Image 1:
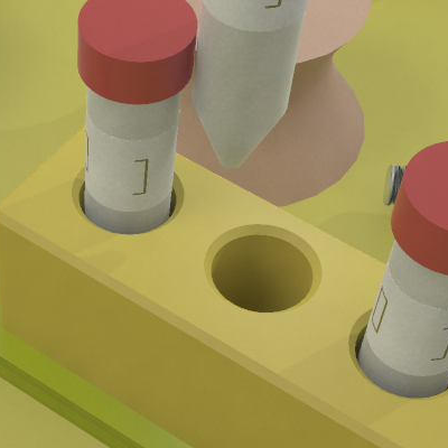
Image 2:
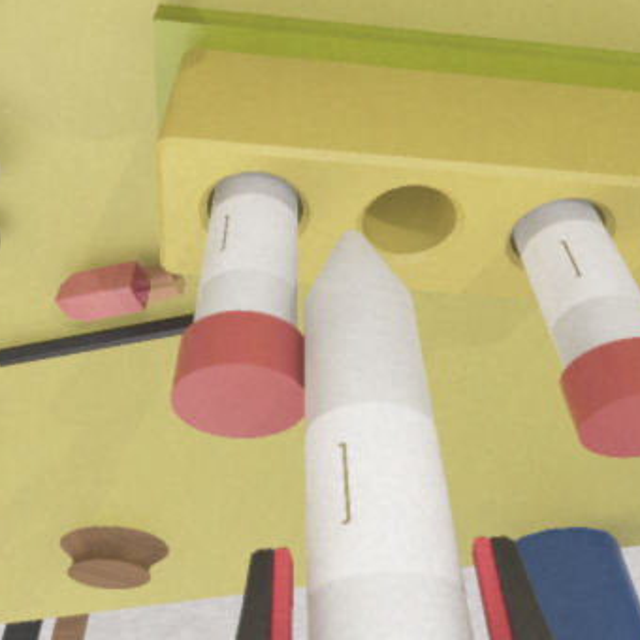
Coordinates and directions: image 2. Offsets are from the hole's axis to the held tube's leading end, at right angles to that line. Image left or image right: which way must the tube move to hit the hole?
Image right
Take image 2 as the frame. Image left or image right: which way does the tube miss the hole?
Image left
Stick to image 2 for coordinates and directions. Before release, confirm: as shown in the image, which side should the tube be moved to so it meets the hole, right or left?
Right
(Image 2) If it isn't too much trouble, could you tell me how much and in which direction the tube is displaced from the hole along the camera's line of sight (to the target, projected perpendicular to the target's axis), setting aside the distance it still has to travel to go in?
14 mm toward the camera
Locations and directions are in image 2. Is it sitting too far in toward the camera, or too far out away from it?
Too far in toward the camera
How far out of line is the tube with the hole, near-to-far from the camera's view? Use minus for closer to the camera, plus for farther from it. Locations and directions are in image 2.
-14 mm
